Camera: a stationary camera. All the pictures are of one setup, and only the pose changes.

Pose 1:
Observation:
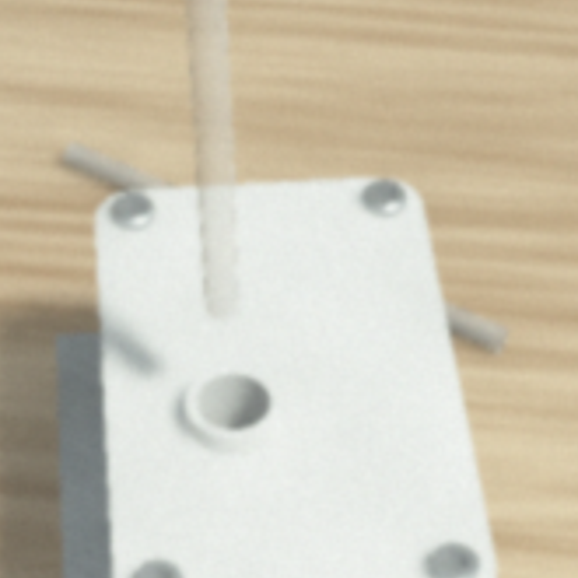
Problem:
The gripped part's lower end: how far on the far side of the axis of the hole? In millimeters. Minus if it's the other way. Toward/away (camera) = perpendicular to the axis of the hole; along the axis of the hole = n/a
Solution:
1
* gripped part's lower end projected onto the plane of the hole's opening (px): (222, 397)
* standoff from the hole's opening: 17 mm

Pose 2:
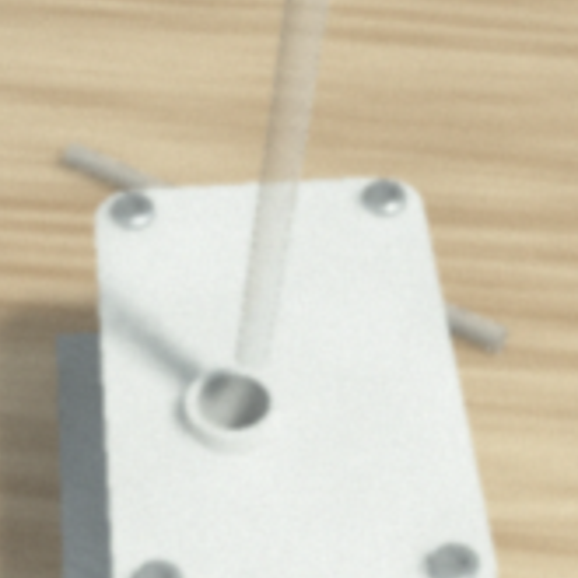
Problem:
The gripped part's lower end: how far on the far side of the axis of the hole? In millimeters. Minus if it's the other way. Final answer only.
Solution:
1
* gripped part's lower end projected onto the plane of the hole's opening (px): (251, 398)
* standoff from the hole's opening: 8 mm

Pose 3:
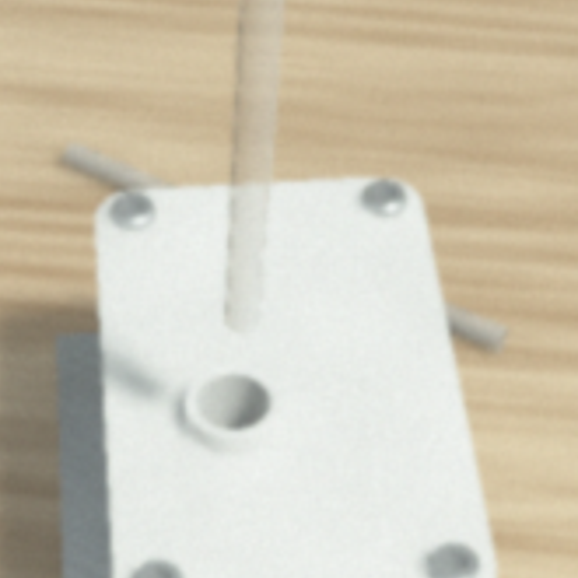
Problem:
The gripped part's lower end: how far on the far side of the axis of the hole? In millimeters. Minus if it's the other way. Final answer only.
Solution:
-5
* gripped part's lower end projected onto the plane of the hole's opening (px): (240, 431)
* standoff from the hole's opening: 21 mm

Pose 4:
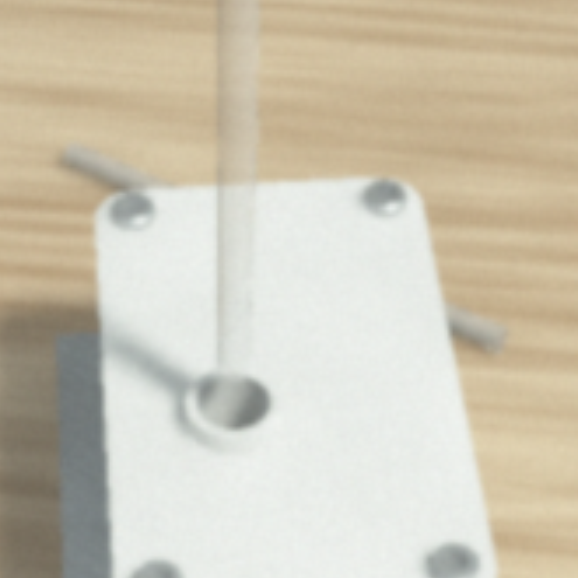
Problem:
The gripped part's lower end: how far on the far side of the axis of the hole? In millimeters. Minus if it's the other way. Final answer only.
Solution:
0
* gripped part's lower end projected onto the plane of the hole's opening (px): (233, 401)
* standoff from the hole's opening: 6 mm

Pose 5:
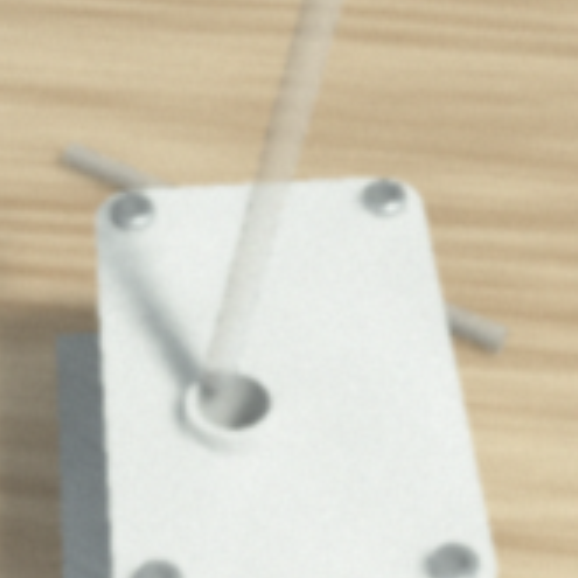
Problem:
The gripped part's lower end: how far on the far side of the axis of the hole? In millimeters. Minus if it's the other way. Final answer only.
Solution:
3
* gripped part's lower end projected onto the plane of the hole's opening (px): (217, 386)
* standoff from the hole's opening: 1 mm
